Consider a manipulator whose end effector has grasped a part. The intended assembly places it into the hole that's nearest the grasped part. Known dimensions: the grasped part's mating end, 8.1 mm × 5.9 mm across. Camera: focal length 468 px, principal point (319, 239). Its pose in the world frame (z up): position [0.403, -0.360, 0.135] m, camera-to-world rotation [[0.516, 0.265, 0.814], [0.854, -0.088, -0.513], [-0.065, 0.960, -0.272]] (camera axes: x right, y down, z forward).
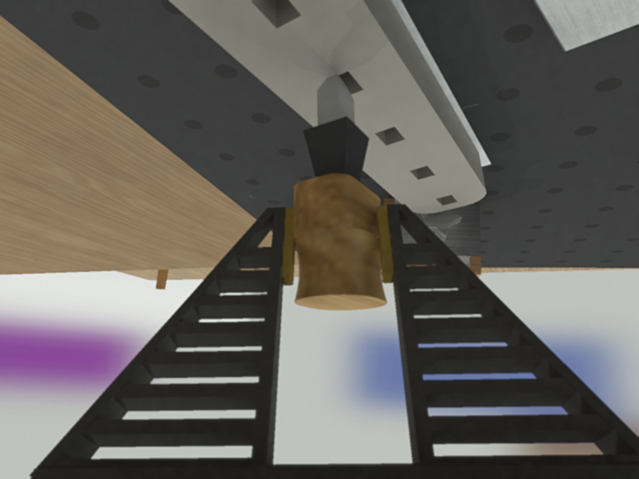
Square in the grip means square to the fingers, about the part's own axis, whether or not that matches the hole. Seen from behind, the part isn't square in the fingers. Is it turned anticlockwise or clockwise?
anticlockwise

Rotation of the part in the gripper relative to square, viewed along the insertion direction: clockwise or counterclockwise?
Counterclockwise

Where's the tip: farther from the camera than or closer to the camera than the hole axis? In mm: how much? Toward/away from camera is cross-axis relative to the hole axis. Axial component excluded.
closer, 4.5 mm

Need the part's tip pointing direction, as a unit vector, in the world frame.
[-0.02, -0.08, -1.00]

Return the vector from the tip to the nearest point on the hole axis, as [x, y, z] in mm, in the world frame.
[5.0, 0.1, 0.0]

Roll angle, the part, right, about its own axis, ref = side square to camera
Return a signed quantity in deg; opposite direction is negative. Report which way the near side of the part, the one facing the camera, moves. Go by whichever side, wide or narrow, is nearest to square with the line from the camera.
-28

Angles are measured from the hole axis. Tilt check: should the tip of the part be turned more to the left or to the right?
left

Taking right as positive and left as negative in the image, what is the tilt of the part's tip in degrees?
2°

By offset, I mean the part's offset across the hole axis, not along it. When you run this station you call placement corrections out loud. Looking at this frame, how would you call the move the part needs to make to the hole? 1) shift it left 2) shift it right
2

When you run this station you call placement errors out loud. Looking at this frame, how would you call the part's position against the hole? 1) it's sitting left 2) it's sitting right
1

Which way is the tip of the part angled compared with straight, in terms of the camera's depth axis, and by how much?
Toward the camera, 3°

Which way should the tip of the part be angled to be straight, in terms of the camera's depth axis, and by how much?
Away from the camera, 3°

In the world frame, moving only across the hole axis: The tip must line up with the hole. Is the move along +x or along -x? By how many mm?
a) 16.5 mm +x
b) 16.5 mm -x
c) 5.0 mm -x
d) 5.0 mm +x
d

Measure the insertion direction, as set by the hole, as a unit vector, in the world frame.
[0.00, -0.13, -0.99]
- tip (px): (335, 79)
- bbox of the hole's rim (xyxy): [325, 71, 363, 98]
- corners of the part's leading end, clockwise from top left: (327, 77), (336, 73), (343, 81), (334, 85)
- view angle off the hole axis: 52°
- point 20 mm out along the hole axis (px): (350, 153)
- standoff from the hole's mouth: 1.4 mm
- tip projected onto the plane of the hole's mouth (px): (335, 74)
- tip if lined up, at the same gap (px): (345, 89)
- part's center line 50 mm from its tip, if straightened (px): (348, 273)
